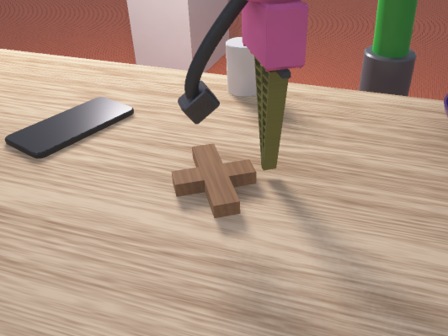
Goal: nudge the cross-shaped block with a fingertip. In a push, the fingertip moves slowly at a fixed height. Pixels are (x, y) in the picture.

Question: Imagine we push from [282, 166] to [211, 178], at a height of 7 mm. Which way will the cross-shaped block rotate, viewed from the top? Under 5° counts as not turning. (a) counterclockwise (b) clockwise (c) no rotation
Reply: c
